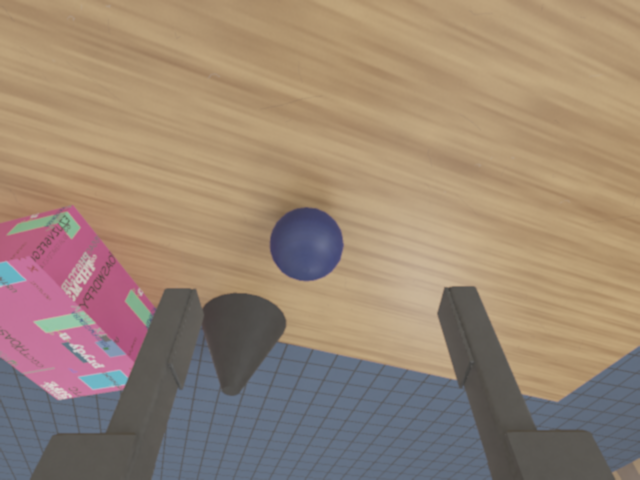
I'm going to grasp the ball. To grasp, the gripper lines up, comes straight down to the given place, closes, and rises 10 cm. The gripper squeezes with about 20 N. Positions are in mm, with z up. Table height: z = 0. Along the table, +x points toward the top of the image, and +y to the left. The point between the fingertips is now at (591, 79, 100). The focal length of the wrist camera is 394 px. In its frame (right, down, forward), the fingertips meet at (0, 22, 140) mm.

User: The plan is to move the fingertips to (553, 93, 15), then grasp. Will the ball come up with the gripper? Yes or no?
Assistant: Yes

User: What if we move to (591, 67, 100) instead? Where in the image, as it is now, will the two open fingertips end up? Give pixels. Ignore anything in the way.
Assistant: (236, 301) and (475, 300)

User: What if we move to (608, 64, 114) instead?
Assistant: (231, 298) and (514, 296)

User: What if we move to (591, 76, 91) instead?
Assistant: (216, 282) and (443, 281)

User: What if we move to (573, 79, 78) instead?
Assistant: (220, 290) and (419, 289)
